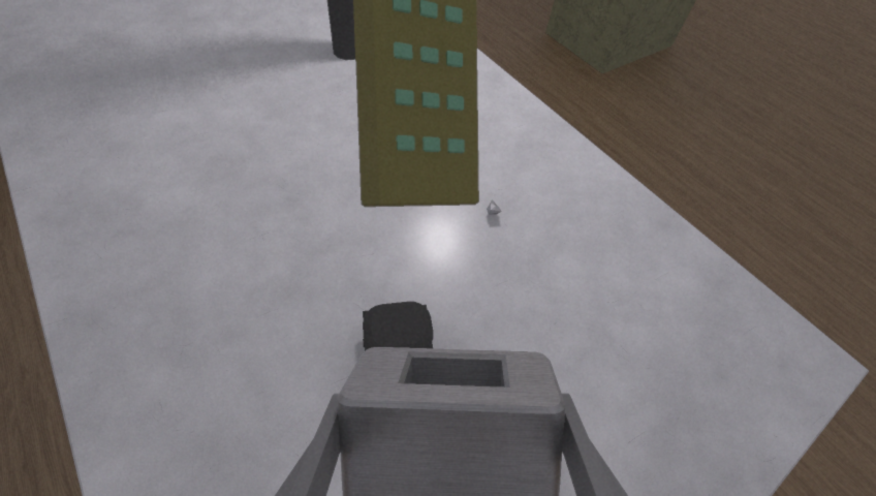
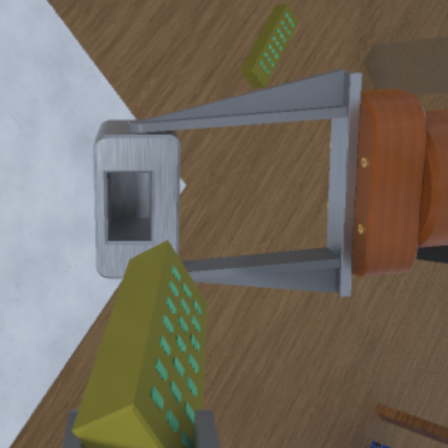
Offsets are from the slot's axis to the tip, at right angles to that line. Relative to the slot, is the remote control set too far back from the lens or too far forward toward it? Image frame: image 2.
Too far back from the lens, 10.8 mm.
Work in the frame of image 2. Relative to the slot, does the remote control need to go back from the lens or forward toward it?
Forward toward the lens, 10.8 mm.
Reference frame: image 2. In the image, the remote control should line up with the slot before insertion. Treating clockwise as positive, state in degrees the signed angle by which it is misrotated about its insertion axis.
-31°
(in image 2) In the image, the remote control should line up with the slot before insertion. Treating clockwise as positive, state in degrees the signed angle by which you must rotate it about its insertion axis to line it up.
+31°
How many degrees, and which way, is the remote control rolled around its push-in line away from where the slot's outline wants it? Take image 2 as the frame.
31° counterclockwise.
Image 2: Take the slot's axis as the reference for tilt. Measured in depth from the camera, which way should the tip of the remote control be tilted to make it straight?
Away from the camera
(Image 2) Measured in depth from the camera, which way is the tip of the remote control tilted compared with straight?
Toward the camera
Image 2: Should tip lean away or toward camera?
away
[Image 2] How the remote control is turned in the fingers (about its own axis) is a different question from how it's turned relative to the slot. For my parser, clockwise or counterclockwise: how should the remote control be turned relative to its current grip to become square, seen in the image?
clockwise
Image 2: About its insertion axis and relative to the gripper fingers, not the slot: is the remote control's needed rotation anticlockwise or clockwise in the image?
clockwise
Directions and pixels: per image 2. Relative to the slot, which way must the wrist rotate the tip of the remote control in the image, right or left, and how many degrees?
Left, 7 degrees
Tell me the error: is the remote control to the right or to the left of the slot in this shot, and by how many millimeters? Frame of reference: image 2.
To the right, 16.3 millimeters
